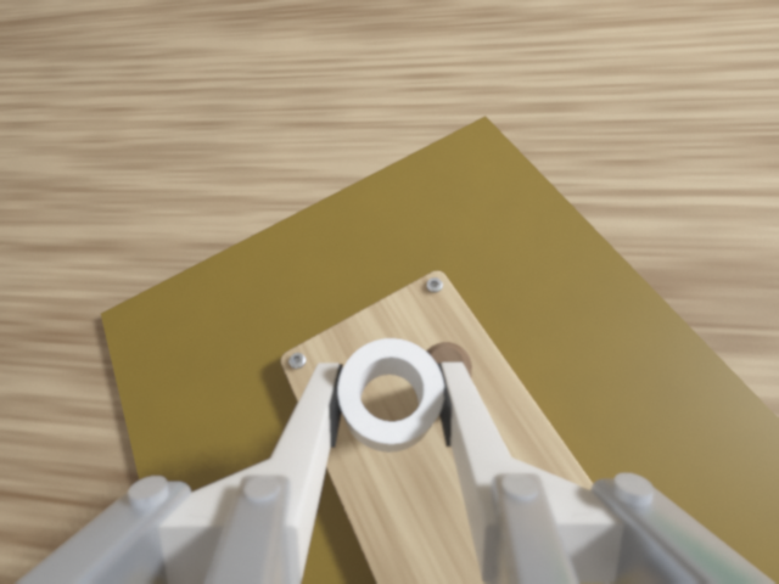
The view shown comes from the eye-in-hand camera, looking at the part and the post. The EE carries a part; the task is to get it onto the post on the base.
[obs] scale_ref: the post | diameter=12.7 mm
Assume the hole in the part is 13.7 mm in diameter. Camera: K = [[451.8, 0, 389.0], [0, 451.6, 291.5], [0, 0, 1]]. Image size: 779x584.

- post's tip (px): (445, 363)
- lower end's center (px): (389, 403)
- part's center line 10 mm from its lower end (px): (390, 392)
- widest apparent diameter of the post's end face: 36 px
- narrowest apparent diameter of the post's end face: 34 px
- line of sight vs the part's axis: 13°
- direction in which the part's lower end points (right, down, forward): [-0.03, 0.45, 0.89]
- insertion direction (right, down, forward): [0.14, 0.44, 0.89]
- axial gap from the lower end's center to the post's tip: 1.9 mm
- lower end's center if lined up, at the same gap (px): (445, 361)

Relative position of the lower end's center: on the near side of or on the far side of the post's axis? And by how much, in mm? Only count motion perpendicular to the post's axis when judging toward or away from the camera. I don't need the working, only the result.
near side, 5.8 mm

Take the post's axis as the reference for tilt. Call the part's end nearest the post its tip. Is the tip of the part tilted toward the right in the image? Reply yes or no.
no

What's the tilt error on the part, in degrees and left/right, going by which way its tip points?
9° left

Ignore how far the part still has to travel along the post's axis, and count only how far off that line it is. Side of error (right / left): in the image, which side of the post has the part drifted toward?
Left

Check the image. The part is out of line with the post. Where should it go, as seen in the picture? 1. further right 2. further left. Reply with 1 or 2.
1
